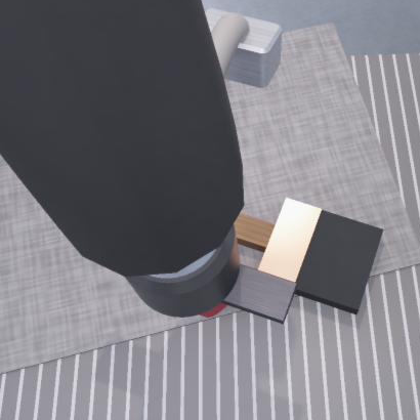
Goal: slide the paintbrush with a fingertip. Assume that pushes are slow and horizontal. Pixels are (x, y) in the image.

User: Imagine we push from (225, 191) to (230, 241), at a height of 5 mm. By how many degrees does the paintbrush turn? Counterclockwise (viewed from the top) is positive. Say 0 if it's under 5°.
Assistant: 21
